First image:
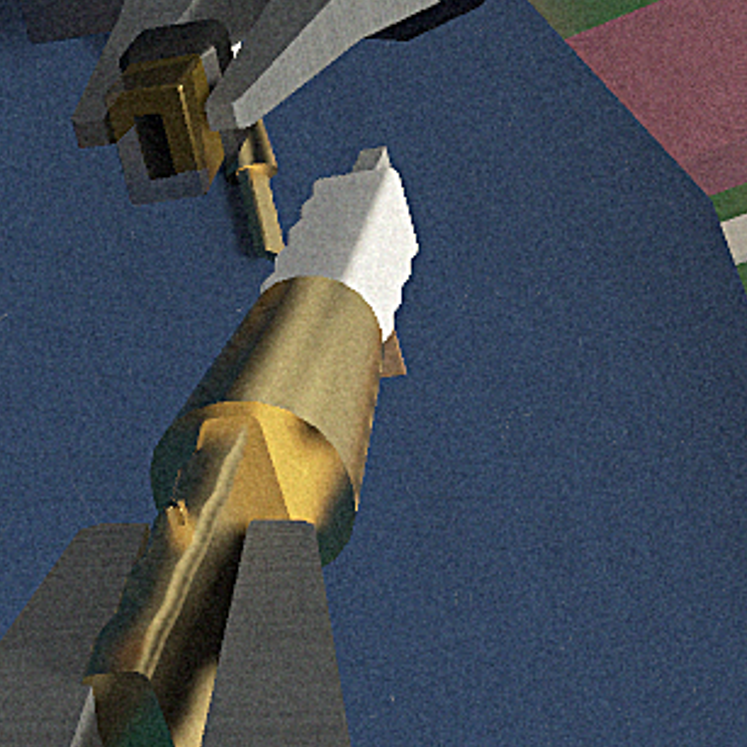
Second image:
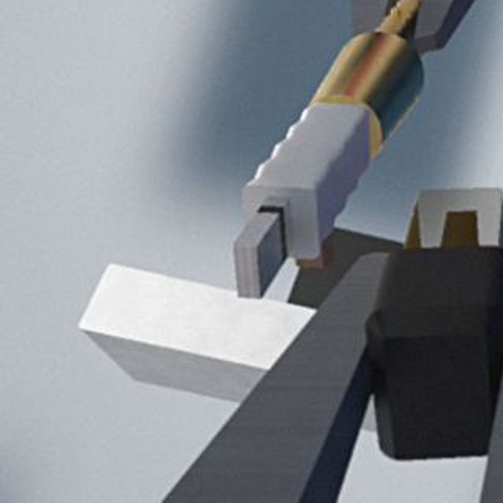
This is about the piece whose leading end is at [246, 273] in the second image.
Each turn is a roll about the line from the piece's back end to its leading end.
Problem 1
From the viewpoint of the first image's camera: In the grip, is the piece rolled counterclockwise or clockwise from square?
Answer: counterclockwise
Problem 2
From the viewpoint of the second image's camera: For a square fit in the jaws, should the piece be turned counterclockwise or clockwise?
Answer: counterclockwise
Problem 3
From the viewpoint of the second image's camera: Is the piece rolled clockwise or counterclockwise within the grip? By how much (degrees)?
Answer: clockwise, 12°
